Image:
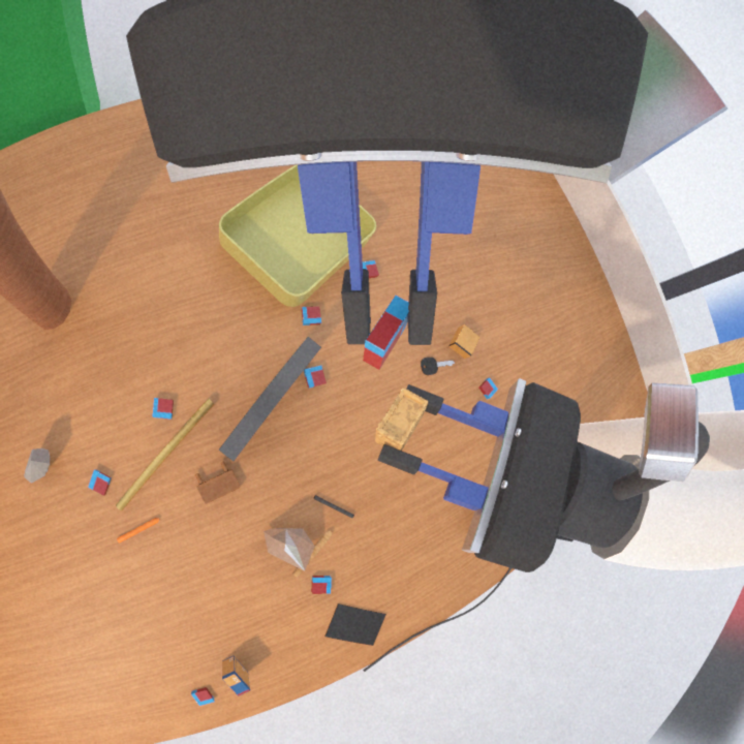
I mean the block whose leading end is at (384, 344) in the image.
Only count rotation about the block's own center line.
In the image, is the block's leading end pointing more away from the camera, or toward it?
Away
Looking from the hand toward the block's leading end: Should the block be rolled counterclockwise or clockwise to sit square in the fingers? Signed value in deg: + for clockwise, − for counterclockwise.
-29
